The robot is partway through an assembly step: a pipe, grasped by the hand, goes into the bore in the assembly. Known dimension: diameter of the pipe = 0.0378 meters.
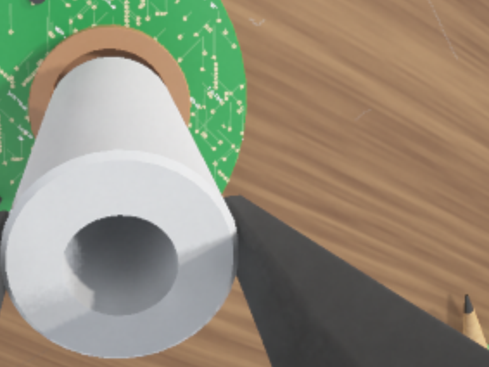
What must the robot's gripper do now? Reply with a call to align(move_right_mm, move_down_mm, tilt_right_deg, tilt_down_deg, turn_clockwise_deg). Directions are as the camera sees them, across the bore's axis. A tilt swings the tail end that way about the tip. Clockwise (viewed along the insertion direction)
align(-0.3, -0.2, 0, -2, 0)
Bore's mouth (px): (109, 109)
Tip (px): (111, 120)
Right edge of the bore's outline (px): (170, 109)

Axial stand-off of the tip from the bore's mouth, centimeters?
Unclear when looking along the axis: about 0.6 to 2.5 cm. A side view would settle it.
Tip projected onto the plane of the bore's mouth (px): (110, 109)
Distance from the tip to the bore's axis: 0.0 cm
